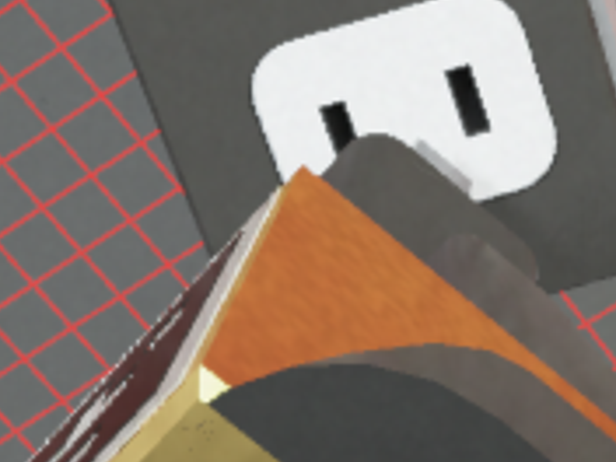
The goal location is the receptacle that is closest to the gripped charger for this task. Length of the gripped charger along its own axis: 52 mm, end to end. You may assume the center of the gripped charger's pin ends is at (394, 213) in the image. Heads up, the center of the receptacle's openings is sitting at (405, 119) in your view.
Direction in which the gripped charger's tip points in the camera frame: [0.00, -0.23, 0.97]
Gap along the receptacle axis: 16.6 mm
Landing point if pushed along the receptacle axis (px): (400, 138)
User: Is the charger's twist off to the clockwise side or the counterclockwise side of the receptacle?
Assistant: counterclockwise
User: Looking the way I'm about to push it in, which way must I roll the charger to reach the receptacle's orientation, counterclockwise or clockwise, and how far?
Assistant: Clockwise, 32°.
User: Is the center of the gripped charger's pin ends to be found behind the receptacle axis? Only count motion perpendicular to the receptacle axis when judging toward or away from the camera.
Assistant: Yes
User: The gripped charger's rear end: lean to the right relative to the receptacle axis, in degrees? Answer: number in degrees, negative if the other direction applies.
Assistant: -5
